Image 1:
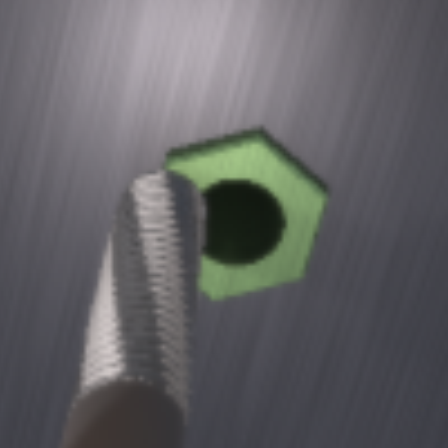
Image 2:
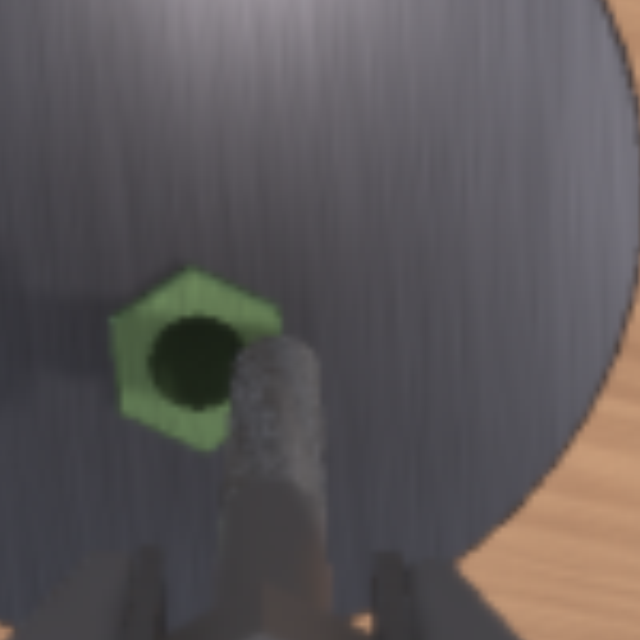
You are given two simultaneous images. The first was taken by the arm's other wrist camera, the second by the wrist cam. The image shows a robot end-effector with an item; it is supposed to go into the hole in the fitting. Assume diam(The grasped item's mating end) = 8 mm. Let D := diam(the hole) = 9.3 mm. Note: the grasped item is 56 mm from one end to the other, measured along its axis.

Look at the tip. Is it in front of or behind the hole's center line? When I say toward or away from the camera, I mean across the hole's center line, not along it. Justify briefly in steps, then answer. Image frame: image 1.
Image 1: tip at (162, 207), hole at (235, 222)
Image 2: tip at (275, 373), hole at (198, 363)
Let g be the gap along the axis, d the offset away from image 1's camera, and s the offset to the right in image 1
s ≈ -6.9 mm
In image 1 it looks -0.9 mm out along the axis: 0.53 g + 0.84 d + 0.05 s = -0.9
In image 2 it looks 0.2 mm out along the axis: 0.31 g - 0.91 d + 0.27 s = 0.2
Solving: g = 1.7 mm, d = -1.7 mm
Answer: in front

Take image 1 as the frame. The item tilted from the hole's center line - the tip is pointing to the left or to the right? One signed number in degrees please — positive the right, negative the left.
-2

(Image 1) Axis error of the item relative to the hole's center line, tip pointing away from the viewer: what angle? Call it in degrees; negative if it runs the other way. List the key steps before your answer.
If it were straight, the item would be seen about 32° from end-on
It's seen about 28° from end-on
Its rear end leans 32 - 28 = 4° toward the viewer, so its tip points away from the viewer
Answer: 4

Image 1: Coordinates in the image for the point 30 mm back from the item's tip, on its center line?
(125, 436)

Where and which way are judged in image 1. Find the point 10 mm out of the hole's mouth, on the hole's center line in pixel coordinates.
(229, 288)

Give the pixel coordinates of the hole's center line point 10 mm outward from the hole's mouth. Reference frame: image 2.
(194, 398)

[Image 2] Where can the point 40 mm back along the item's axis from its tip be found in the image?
(270, 601)

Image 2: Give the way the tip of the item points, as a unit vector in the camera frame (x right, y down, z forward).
[0.05, -0.25, 0.97]

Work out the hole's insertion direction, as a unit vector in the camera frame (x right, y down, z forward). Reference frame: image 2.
[0.02, -0.19, 0.98]

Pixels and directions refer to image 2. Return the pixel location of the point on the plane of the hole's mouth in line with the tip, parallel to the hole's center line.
(275, 367)

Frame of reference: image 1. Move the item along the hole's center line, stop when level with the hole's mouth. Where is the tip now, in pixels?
(164, 197)

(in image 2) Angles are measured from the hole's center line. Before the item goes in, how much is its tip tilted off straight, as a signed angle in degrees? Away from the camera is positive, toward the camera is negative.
-4°

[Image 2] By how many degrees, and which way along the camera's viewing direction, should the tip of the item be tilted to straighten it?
4° away from the camera

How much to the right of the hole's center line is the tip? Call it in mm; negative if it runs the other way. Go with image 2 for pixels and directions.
7.1
